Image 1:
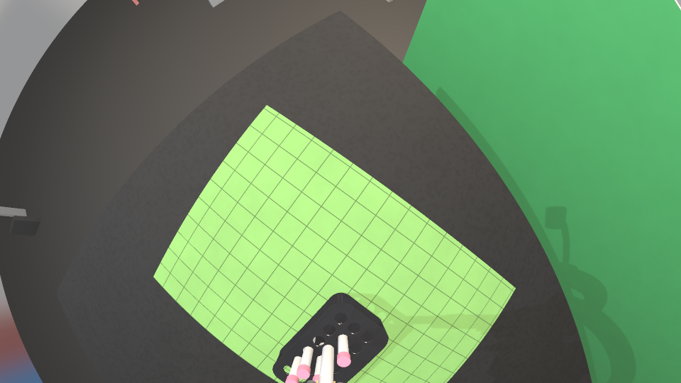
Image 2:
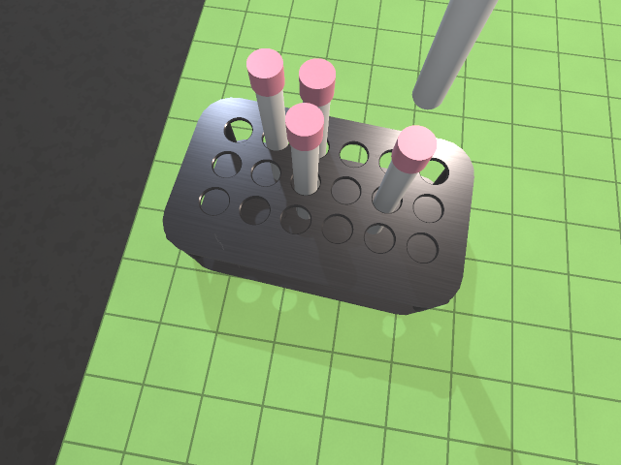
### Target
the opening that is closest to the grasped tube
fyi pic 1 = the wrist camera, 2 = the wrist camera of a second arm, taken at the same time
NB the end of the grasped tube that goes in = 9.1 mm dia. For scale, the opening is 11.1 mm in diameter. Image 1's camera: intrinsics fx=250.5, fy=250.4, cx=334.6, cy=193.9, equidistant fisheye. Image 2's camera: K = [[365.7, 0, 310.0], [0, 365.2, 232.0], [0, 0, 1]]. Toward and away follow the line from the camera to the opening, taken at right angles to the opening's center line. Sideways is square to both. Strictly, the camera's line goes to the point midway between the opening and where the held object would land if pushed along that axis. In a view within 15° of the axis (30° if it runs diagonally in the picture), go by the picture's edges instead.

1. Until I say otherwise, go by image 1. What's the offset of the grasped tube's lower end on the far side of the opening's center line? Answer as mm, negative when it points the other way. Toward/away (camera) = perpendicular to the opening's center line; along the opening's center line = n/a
-1.0
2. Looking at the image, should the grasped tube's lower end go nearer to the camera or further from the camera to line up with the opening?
Further
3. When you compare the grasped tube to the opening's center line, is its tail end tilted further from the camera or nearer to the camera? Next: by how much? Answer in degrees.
0.0°
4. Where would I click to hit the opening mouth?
x=329, y=330
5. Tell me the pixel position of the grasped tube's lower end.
x=328, y=349
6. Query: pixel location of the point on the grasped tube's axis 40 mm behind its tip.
x=326, y=377
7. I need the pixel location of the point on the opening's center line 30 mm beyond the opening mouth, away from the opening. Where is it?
x=328, y=344
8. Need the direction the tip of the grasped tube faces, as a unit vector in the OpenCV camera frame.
[0.01, 0.11, 0.99]
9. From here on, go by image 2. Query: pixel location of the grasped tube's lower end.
x=426, y=97
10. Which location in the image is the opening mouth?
x=393, y=162
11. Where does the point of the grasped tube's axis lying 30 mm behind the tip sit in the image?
x=469, y=8
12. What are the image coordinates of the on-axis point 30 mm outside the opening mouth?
x=414, y=117
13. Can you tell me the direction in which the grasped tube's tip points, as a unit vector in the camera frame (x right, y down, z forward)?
[-0.01, 0.29, 0.96]
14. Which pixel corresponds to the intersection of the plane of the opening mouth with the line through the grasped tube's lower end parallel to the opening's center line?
x=396, y=161
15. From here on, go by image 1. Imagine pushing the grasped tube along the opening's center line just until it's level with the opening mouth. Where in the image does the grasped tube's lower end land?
x=329, y=329
